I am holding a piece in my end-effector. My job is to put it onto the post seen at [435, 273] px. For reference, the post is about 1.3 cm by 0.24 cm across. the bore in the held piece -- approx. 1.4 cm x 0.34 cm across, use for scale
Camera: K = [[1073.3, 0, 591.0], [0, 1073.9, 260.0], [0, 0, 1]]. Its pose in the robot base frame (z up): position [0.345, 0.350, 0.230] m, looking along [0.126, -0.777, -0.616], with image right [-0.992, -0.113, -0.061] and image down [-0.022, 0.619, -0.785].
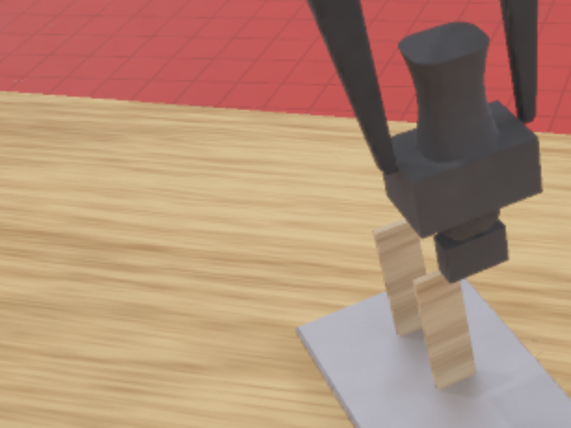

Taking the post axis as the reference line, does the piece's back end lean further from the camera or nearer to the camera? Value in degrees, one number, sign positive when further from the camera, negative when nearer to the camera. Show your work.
Bottom at (474, 265)
50 mm back along its center line: (453, 109)
If it were straight, that would be at (448, 105)
The difference has a component of 4.1 px nearer to the camera
At about 2.02 px/mm, that's 4.1 / 2.02 = 2.0 mm
Its back end leans asin(2.0 / 50) = 2° that way, so its bottom points further from the camera
Answer: -2
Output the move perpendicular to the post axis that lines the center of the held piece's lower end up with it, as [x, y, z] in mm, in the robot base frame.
[11.5, -0.1, 0.0]
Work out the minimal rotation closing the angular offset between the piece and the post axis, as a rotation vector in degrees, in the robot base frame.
[2, 2, 0]
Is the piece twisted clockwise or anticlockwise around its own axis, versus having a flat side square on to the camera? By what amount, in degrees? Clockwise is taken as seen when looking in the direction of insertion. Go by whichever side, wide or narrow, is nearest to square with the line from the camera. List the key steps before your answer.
Across its bottom, its midline runs from (444, 277) to (503, 253)
Square to the camera, that would run from (440, 269) to (507, 260)
So it's rolled about 22° anticlockwise
Answer: 22° anticlockwise
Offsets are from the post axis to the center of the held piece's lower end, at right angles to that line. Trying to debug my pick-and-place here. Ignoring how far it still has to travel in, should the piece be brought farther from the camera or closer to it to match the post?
Farther
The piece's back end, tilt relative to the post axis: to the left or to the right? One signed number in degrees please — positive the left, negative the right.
-1
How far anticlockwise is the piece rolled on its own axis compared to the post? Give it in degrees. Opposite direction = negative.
0
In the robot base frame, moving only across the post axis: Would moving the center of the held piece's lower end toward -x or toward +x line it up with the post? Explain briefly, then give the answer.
Move to the right ≈ -10.9 mm, along [-0.95, -0.32, 0.00]
Move further from the camera ≈ 3.7 mm, along [0.32, -0.95, 0.00]
x: -10.9 × -0.95 + 3.7 × 0.32 = 11.5 mm
Answer: +x
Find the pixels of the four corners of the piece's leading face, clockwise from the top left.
(438, 269), (497, 245), (510, 260), (450, 285)
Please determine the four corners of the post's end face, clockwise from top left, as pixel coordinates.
(412, 280), (454, 263), (458, 267), (415, 284)
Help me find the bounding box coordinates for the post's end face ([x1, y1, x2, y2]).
[412, 263, 458, 284]
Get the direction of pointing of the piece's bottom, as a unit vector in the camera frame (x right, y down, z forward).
[0.03, 0.76, 0.64]
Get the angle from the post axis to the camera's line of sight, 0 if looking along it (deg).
52
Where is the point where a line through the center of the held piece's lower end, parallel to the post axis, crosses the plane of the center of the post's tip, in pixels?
(475, 275)
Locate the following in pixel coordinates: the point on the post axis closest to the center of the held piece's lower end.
(433, 264)
